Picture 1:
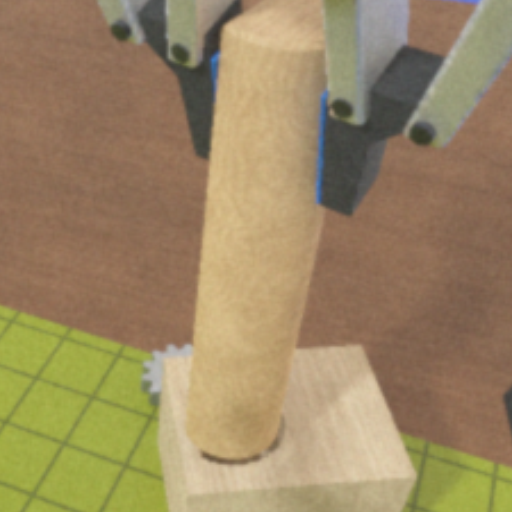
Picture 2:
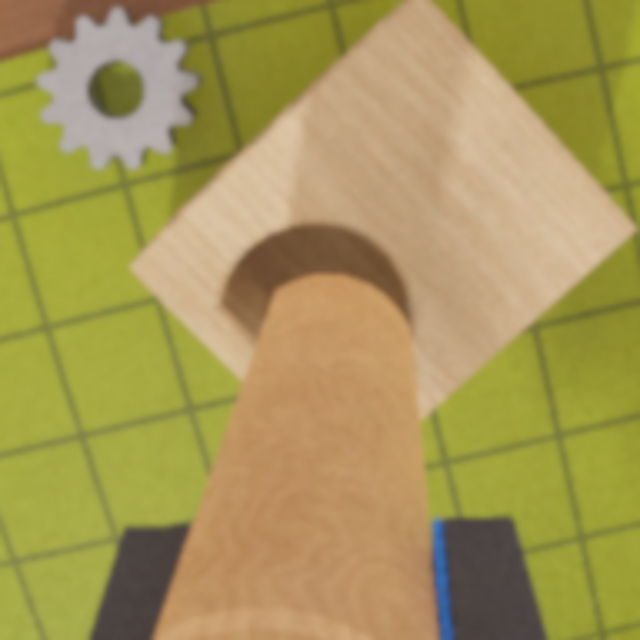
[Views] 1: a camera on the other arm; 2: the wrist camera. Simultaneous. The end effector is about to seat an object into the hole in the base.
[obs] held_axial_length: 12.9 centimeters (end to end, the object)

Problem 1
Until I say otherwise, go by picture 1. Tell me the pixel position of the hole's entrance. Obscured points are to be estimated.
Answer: [228, 420]
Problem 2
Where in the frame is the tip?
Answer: [229, 422]
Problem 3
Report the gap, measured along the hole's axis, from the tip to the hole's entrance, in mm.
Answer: 6.2
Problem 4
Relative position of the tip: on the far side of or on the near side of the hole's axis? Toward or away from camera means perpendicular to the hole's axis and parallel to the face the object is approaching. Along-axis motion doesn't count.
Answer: Near side
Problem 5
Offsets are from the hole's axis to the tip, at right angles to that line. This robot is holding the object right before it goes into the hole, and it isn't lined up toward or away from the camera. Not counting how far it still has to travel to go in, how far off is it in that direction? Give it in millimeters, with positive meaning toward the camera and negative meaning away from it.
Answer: +6.0 mm
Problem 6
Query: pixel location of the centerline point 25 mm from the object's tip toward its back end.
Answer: [237, 366]
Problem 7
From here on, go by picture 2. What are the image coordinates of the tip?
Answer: [328, 357]
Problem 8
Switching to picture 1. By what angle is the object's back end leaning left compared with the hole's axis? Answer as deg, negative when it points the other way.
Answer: 0
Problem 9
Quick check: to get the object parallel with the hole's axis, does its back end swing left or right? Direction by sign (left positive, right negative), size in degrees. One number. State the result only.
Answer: 0
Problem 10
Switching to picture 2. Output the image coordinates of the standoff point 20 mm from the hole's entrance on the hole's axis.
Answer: [308, 348]
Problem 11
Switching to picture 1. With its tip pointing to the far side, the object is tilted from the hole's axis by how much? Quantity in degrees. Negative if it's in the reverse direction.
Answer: -1
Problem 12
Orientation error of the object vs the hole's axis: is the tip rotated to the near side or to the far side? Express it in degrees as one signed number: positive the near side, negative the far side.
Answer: 1
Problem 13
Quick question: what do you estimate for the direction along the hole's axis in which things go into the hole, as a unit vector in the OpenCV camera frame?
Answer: [-0.01, 0.72, 0.70]
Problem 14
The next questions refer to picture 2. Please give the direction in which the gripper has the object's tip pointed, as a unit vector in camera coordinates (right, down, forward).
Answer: [-0.05, -0.27, 0.96]
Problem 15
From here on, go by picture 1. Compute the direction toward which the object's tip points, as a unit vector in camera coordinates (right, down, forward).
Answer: [-0.01, 0.72, 0.69]
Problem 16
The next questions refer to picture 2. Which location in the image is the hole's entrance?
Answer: [313, 318]
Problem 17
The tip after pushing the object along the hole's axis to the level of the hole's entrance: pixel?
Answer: [329, 347]
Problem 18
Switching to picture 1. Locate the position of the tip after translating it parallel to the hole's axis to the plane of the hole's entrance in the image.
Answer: [227, 434]
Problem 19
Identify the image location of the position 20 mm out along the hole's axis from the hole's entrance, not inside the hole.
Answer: [235, 378]
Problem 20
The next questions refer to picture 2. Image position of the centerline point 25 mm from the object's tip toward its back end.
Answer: [321, 400]
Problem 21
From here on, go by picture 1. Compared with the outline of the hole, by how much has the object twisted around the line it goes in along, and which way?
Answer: Clockwise, 42°.
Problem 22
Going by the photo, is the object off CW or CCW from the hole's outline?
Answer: It's off 42° CW.
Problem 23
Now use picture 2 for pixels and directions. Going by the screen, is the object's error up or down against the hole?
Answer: The error is down on the screen.
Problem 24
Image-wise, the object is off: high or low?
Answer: Low
